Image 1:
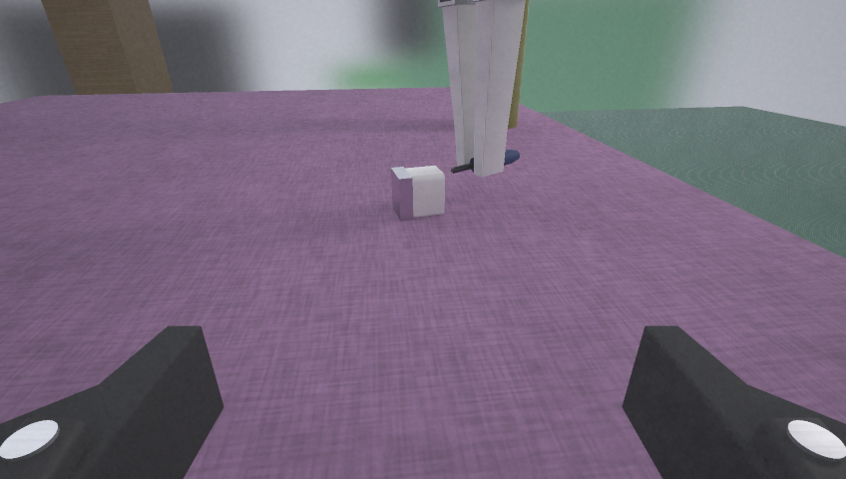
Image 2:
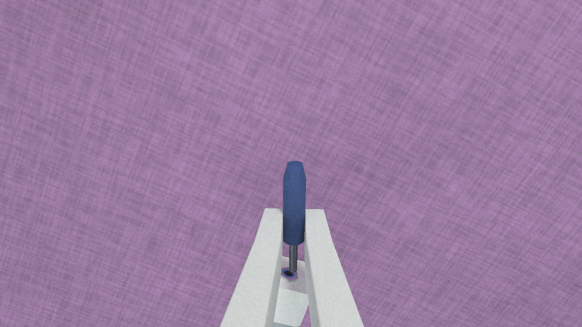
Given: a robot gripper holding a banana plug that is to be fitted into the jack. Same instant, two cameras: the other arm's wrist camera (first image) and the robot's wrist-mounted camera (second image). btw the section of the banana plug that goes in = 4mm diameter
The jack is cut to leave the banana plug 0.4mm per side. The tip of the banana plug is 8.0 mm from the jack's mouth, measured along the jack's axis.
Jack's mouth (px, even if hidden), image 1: (440, 185)
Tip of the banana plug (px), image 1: (452, 170)
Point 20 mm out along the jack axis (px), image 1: (468, 182)
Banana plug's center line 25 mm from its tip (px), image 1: (482, 163)
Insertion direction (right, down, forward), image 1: [-0.96, 0.13, -0.24]
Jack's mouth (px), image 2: (288, 273)
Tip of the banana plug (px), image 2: (293, 271)
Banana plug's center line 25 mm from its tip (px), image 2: (293, 226)
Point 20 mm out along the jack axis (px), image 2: (300, 240)
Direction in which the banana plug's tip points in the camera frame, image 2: [-0.01, 0.92, 0.38]
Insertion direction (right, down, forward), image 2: [-0.29, 0.90, 0.33]
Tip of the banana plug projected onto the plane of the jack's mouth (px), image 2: (288, 284)
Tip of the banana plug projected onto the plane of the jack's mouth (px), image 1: (440, 171)

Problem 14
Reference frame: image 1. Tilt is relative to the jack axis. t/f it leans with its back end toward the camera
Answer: false

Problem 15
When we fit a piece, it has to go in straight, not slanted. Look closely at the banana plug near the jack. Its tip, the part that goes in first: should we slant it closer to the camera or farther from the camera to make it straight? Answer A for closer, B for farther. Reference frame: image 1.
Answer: B

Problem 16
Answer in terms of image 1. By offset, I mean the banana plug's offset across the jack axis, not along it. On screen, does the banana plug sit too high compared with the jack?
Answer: Yes

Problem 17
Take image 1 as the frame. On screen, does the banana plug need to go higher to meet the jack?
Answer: No

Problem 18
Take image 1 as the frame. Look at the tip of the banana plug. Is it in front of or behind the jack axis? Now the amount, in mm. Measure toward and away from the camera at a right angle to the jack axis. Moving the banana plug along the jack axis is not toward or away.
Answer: 2.8 mm in front

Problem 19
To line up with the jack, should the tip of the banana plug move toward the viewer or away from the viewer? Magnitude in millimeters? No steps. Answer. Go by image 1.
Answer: 2.8 mm away

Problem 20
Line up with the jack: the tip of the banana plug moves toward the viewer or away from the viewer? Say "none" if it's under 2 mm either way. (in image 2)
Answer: Away
